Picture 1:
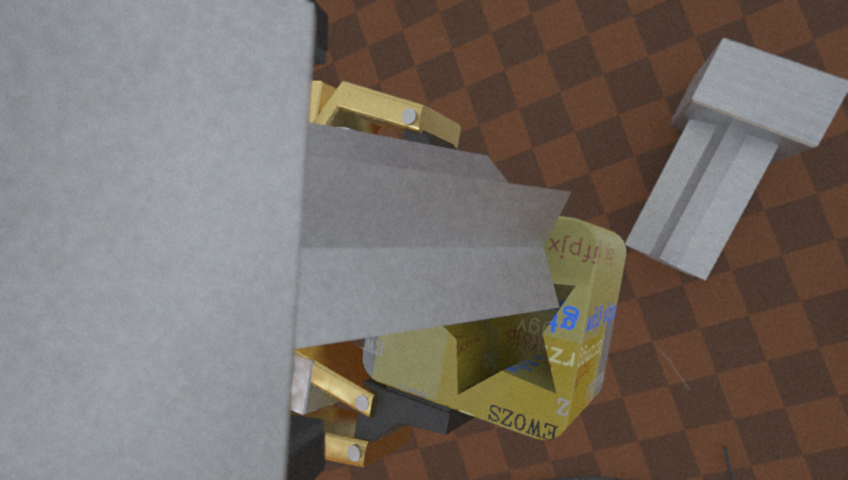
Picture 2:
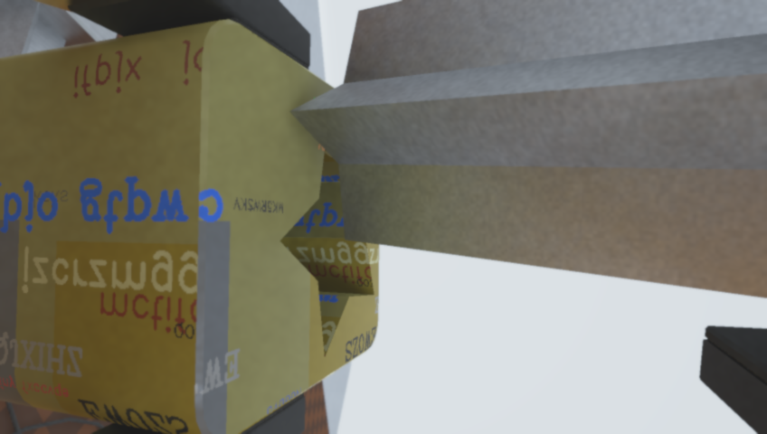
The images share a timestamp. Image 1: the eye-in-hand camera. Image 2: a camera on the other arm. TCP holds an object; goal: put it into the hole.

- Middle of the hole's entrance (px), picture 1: (495, 321)
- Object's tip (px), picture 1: (501, 241)
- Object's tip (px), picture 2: (373, 131)
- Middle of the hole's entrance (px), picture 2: (342, 238)
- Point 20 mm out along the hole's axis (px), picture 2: (443, 240)
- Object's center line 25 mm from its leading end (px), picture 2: (497, 127)
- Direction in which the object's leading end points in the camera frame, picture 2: [-0.81, -0.08, 0.59]
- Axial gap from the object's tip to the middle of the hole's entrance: 6.3 mm
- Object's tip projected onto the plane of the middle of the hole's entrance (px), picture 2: (343, 133)
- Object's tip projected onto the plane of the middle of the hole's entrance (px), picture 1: (510, 242)

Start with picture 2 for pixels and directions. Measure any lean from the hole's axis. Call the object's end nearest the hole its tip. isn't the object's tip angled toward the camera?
no

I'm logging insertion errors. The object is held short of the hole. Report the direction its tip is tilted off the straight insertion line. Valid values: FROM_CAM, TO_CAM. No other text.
FROM_CAM

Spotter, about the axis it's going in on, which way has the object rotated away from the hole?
Counterclockwise

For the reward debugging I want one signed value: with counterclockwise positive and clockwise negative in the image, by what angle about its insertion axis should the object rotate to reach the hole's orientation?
-2°

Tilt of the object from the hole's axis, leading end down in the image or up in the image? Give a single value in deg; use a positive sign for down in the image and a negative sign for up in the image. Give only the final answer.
-3

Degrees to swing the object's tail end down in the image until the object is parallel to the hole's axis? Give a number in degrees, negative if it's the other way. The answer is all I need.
-3

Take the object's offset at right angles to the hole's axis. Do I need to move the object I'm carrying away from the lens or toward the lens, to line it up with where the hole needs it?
I need to move it toward the lens.

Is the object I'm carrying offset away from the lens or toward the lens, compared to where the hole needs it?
It's offset away from the lens.

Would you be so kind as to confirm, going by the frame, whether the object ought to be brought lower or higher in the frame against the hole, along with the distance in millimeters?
Lower, 20.5 mm

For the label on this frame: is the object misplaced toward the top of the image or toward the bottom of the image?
Top
